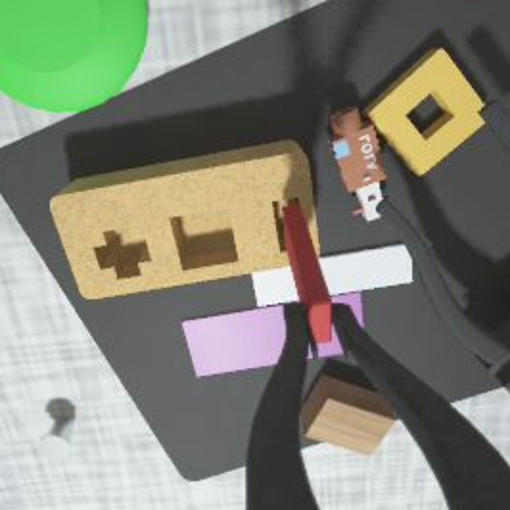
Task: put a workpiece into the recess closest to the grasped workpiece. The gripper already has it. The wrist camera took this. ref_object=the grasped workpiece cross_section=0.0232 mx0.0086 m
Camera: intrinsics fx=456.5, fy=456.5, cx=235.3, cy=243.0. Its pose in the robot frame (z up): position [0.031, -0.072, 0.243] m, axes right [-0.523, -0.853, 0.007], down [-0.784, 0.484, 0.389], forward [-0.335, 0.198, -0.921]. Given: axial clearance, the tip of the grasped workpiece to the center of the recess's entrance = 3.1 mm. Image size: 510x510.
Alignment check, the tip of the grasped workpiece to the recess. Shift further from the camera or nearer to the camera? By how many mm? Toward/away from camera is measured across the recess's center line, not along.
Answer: 1 mm further

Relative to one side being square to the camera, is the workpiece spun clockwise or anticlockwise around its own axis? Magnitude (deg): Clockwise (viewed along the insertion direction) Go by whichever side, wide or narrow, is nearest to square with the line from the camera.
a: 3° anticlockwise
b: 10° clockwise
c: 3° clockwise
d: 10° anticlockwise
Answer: b

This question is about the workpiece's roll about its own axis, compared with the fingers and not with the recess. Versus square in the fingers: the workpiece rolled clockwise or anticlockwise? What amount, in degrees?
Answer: 7° anticlockwise

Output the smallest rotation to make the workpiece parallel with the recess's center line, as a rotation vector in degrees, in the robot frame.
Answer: [5, 15, 0]

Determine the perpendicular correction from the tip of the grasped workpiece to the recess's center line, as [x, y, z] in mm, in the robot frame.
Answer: [-1.1, 1.9, 0.0]

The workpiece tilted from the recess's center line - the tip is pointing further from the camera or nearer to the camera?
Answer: nearer

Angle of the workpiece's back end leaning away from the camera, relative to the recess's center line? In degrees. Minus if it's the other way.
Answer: 16

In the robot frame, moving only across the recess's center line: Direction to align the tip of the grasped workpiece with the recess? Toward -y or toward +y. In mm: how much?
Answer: 2 mm +y

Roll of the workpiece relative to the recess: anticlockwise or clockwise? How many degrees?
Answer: 3° clockwise
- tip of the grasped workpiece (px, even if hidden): (291, 224)
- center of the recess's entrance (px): (288, 225)
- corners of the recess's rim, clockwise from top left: (271, 201), (298, 197), (305, 248), (280, 252)
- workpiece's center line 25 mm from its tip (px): (301, 257)
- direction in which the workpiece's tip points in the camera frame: [-0.07, -0.62, 0.78]
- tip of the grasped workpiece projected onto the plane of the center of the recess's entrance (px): (291, 221)
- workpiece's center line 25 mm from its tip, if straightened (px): (298, 244)
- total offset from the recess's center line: 2 mm
